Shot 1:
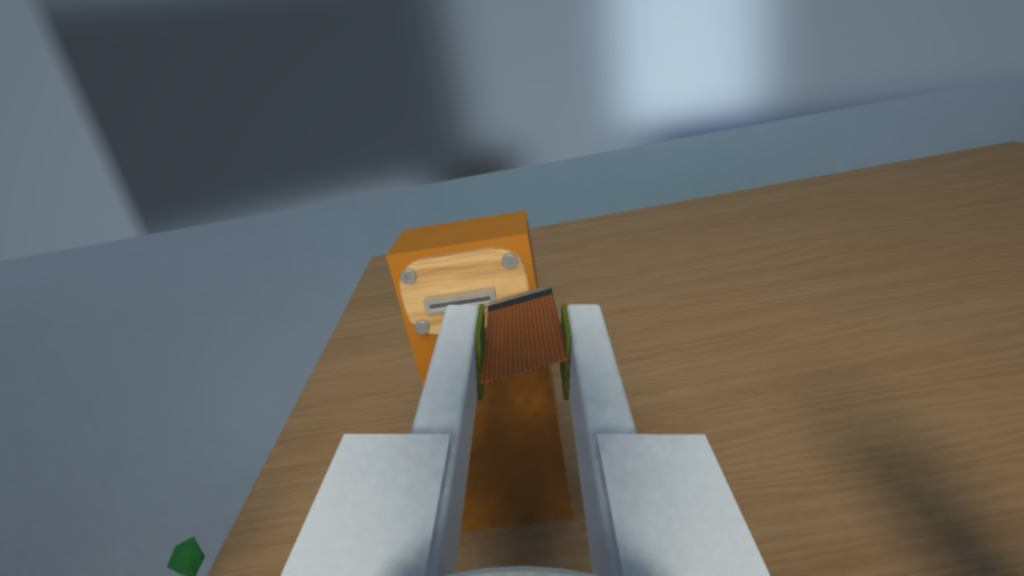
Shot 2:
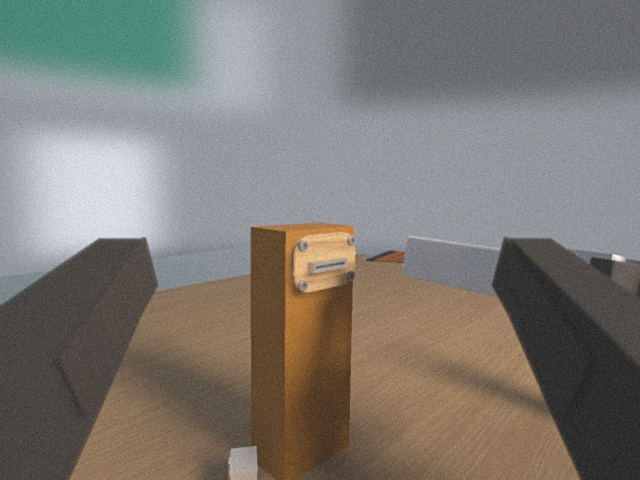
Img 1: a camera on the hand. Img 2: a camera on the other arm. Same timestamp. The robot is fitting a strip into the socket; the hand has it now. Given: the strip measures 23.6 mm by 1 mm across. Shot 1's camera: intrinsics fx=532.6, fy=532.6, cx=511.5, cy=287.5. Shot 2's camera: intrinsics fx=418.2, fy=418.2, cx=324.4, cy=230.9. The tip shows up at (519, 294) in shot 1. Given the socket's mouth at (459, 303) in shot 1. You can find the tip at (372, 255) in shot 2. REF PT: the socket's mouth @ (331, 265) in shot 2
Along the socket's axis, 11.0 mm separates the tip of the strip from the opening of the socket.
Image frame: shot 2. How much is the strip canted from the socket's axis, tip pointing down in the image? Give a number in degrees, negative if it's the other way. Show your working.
Tip at (372, 255)
10 mm back along its center line: (386, 256)
If it were straight, that would be at (386, 257)
The difference has a component of 1.5 px up in the image
At about 1.7 px/mm, that's 1.5 / 1.7 = 0.9 mm
Its tail end leans asin(0.9 / 10) = 5° that way, so its tip points down in the image
=> +5
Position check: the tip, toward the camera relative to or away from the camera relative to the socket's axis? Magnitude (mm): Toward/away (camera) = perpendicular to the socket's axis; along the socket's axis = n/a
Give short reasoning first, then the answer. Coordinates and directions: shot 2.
Shot 2: tip at (372, 255), socket at (331, 265)
Shot 1: tip at (519, 294), socket at (459, 303)
Let g be the gap along the axis, d the offset away from shot 2's camera, and s the offset downward in shot 2
s ≈ -10.3 mm
In shot 2 it looks 23.5 mm out along the axis: 0.73 g + 0.69 d + 0.02 s = 23.5
In shot 1 it looks 20.6 mm across the axis (right is positive): 0.98 d + 0.18 s = 20.6
Solving: g = 10.8 mm, d = 22.9 mm
=> away, 22.9 mm
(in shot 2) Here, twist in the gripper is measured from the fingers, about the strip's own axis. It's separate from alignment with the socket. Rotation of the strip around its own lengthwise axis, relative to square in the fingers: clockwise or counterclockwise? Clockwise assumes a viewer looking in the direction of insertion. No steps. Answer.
counterclockwise
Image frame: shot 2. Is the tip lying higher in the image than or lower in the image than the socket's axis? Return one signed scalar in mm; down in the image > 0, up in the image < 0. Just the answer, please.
-10.3
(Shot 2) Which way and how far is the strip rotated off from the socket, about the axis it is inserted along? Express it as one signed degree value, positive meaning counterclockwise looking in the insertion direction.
+7°
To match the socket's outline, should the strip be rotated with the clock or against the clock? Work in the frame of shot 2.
with
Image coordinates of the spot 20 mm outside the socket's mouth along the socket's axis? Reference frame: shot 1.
(454, 327)
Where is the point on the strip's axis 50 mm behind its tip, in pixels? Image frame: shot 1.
(523, 354)
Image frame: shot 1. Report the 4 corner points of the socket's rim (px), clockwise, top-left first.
(428, 305), (490, 296), (490, 300), (429, 309)
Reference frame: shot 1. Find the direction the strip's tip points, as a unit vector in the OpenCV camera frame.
[-0.01, -0.32, 0.95]
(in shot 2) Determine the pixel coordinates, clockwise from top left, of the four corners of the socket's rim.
(316, 266), (345, 261), (345, 264), (315, 269)
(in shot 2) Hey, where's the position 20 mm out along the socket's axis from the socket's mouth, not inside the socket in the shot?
(357, 270)
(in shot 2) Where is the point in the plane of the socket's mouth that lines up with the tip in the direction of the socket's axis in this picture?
(359, 253)
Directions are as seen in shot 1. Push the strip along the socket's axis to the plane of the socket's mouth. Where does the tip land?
(519, 282)
